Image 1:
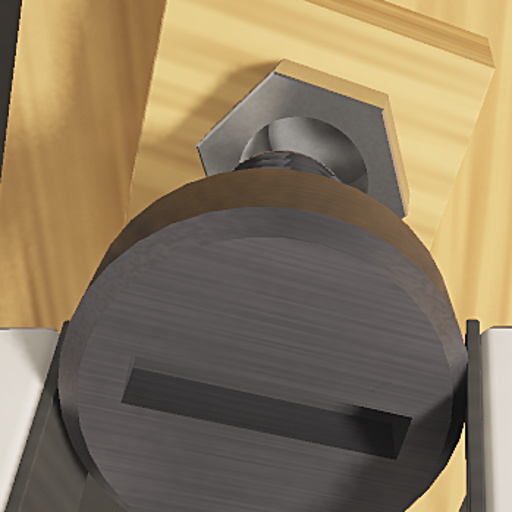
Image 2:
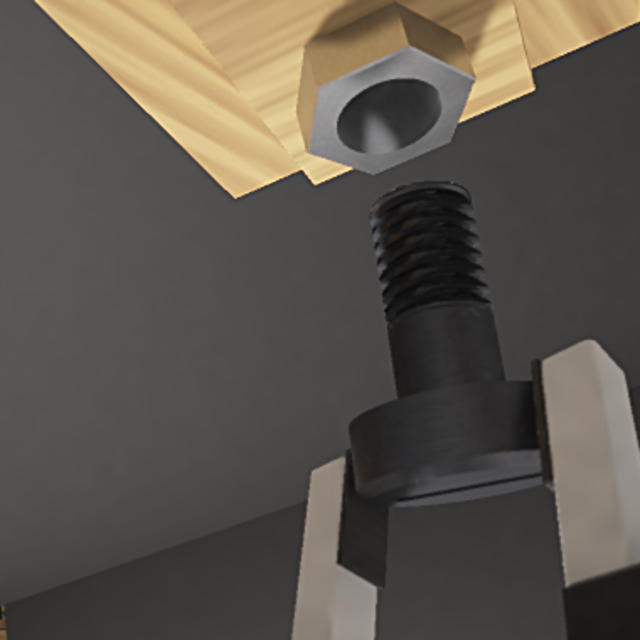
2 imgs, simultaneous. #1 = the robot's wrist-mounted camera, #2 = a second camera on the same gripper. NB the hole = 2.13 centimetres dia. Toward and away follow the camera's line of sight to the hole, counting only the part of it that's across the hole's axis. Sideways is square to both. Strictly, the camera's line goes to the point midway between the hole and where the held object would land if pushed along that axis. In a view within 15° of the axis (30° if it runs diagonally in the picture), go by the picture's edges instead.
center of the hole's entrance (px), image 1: (303, 181)
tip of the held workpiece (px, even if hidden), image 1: (283, 214)
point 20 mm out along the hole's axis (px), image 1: (284, 224)
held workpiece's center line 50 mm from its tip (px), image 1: (272, 388)
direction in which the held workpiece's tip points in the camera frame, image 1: [-0.13, -0.46, 0.88]
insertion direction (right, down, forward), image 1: [0.00, -0.47, 0.88]
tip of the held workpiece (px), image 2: (420, 205)
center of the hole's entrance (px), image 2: (389, 118)
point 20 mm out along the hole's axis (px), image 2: (415, 203)
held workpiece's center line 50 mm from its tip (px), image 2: (464, 464)
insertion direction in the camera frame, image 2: [-0.24, -0.91, 0.33]
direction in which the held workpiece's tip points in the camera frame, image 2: [-0.14, -0.96, 0.25]
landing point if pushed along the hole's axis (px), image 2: (394, 121)
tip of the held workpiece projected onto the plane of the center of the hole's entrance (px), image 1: (302, 173)

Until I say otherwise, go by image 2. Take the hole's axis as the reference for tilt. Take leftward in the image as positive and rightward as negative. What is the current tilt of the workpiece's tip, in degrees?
-6.8°

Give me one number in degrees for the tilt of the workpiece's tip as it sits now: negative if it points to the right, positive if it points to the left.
-6.8°

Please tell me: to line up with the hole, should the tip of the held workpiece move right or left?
left

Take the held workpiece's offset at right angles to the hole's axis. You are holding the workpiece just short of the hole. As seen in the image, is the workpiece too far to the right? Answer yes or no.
Yes

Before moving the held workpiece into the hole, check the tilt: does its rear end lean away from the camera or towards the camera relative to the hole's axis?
away

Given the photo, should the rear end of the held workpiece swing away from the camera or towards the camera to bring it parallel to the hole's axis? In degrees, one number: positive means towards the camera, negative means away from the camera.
3.7

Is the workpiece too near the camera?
No

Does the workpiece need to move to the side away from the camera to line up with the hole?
No

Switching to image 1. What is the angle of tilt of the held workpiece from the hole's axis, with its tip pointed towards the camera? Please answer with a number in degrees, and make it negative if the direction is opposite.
-3.8

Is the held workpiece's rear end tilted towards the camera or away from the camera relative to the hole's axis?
towards

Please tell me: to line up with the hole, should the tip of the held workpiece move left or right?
right

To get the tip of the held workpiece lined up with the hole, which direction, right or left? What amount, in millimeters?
right, 0.7 mm
